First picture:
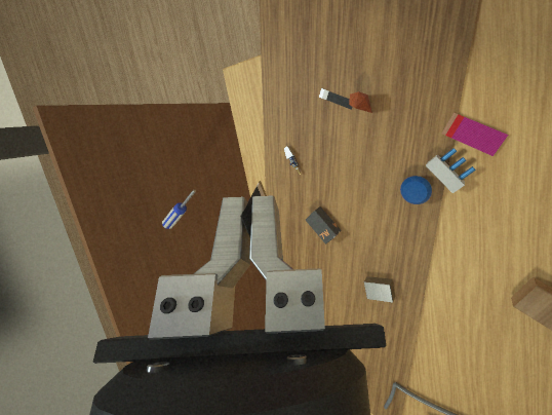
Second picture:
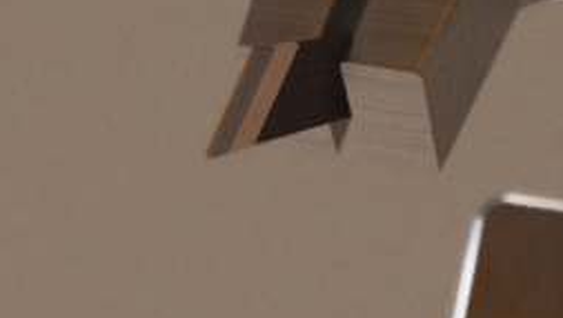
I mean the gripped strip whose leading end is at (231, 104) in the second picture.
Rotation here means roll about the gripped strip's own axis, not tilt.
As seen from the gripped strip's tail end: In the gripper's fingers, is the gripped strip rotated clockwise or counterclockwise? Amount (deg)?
17° counterclockwise
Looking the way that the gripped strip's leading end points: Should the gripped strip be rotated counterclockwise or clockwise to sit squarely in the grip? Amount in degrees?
17° clockwise
